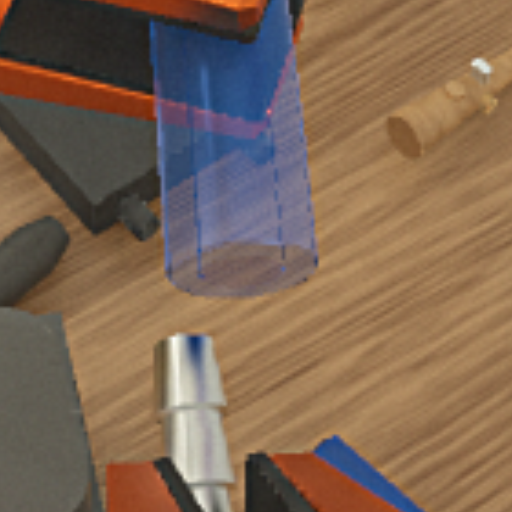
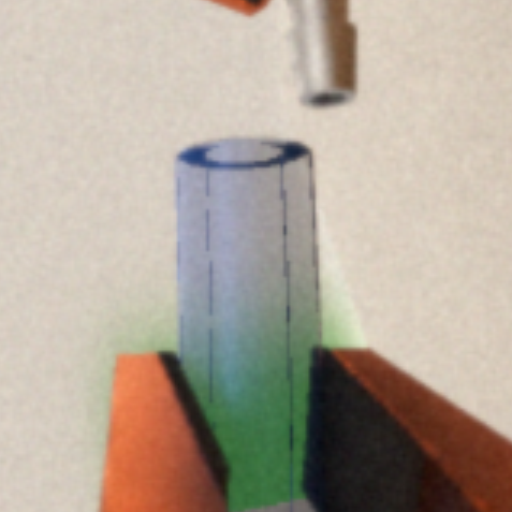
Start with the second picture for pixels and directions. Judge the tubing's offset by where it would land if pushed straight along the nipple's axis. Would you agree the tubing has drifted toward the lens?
No

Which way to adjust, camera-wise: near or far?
Near.

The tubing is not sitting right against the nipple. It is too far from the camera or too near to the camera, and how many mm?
Too far from the camera, by 3.9 mm.

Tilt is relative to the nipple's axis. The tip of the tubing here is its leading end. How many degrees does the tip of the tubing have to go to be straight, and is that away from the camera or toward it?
3°, away from the camera

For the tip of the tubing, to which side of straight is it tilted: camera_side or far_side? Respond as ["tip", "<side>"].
["tip", "camera_side"]

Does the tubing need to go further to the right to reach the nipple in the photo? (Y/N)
Y

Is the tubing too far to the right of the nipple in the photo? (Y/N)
N

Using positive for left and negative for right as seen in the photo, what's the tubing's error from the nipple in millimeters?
+7.7 mm
